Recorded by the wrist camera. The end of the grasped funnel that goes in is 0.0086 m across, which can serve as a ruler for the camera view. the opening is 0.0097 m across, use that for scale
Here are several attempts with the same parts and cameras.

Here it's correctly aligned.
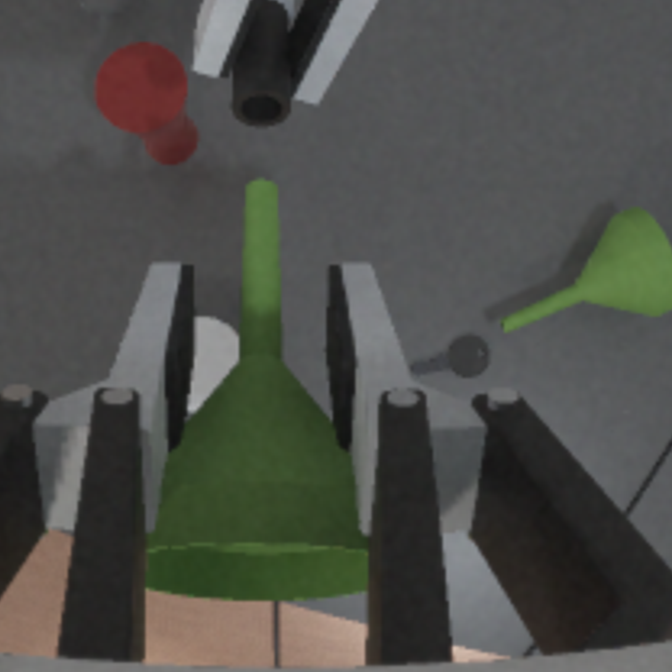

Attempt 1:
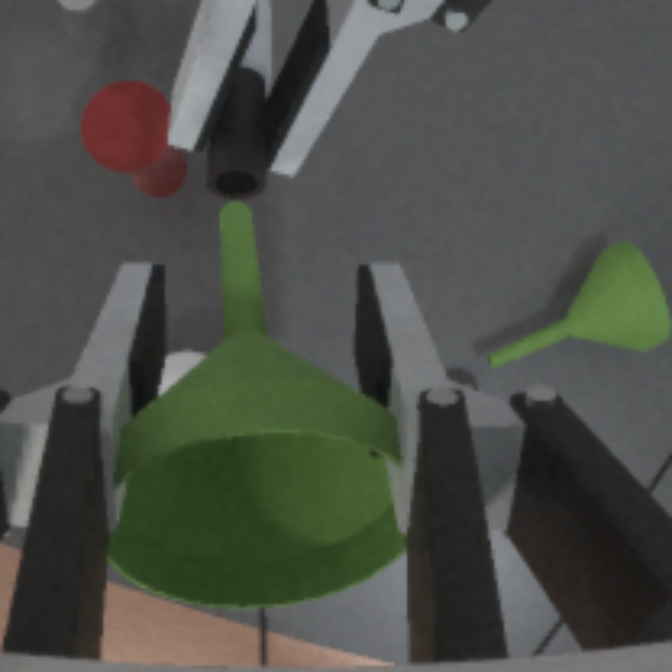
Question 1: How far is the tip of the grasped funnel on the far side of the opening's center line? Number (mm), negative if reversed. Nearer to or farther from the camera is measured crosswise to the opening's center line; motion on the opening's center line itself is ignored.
0.0
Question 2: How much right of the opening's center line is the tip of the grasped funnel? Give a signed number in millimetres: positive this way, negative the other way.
0.0
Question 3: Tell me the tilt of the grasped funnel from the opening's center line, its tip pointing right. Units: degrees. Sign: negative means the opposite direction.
-4
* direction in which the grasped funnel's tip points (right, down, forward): [-0.01, -0.56, 0.83]

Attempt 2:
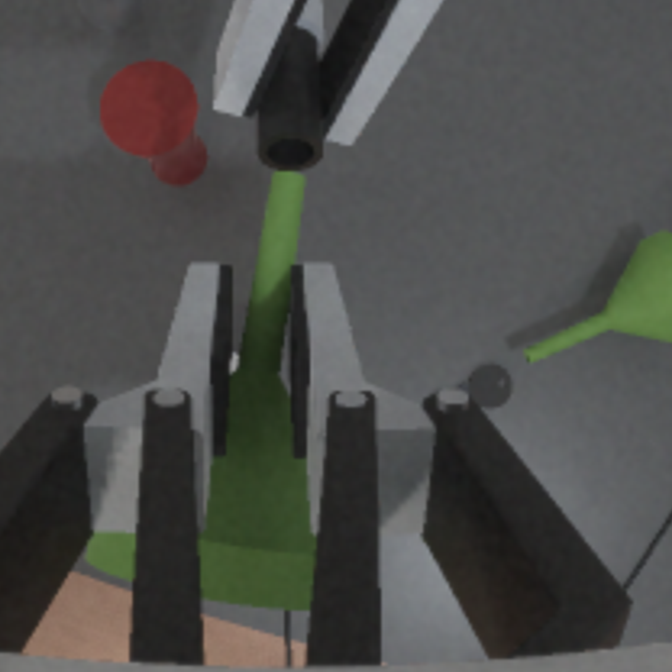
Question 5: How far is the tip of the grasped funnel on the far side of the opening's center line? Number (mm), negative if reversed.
3.7
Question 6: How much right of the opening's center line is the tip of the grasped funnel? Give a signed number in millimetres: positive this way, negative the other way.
-0.4
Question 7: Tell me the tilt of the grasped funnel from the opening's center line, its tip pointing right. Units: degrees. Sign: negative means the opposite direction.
9
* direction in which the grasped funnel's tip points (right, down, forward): [0.17, -0.94, 0.29]

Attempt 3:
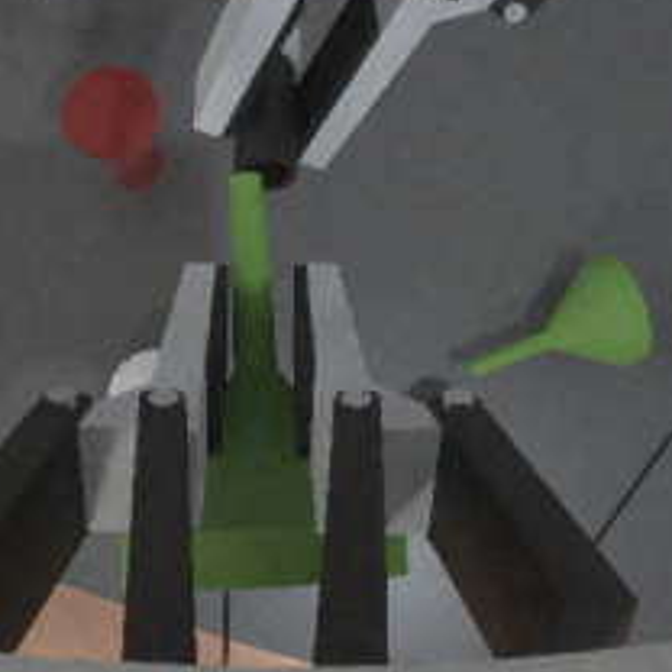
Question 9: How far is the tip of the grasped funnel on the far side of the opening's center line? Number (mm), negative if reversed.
-2.3
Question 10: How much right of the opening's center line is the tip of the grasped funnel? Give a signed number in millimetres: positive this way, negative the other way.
-4.4
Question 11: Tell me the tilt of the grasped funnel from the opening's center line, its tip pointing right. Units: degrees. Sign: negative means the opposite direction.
-4
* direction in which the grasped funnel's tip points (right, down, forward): [-0.03, -0.91, 0.42]

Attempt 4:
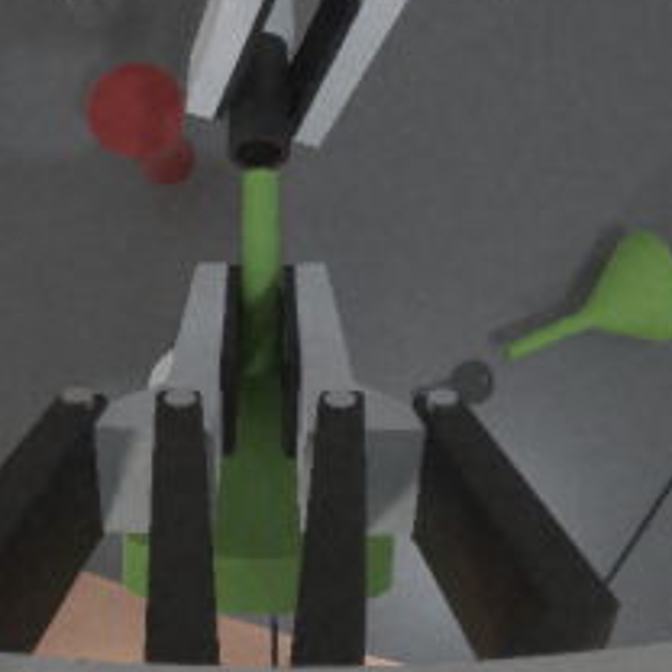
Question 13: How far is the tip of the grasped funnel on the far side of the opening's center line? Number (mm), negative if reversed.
-5.5
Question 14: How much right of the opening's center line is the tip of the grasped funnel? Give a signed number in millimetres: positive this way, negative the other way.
0.3
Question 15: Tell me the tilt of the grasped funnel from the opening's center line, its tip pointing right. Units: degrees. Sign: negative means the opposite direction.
0
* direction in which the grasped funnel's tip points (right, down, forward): [0.01, -0.97, 0.23]

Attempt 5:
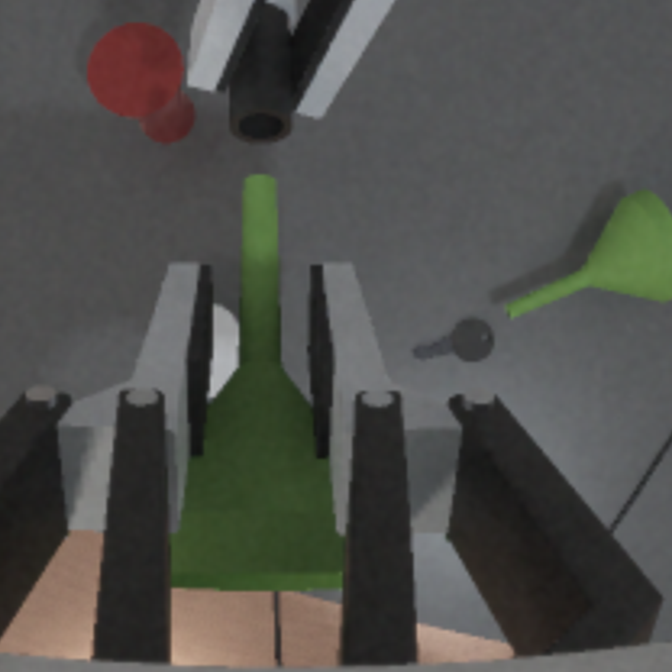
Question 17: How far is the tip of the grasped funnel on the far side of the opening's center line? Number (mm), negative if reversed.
5.0
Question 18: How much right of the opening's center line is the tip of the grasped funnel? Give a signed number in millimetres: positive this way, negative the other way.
-0.3
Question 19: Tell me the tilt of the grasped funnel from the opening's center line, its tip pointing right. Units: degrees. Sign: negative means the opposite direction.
0
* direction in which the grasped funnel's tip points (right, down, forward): [0.03, -0.87, 0.49]

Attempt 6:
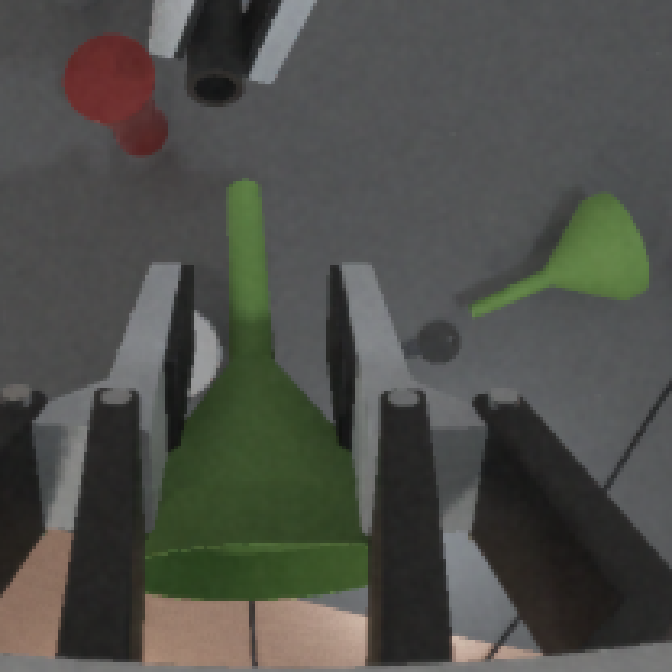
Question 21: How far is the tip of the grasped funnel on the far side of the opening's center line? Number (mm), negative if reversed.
-0.8
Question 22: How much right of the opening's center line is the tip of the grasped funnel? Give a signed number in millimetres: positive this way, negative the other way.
6.4
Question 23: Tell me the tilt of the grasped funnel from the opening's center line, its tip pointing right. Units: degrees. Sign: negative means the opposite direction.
-2
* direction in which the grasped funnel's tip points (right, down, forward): [-0.01, -0.80, 0.60]

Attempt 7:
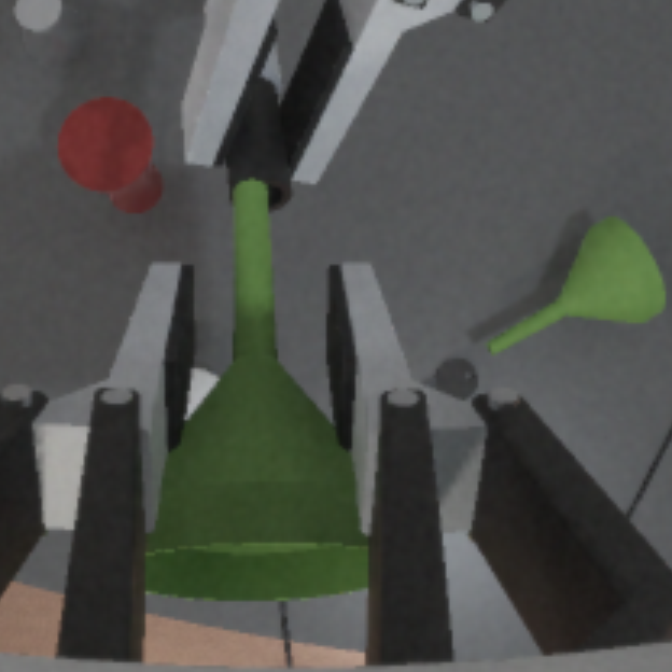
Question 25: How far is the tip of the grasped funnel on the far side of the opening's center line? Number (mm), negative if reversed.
-4.2
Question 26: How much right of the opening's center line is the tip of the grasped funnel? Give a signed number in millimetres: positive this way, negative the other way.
-2.0
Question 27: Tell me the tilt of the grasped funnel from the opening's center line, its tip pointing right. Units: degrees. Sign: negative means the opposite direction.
4
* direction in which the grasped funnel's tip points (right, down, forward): [0.01, -0.80, 0.60]
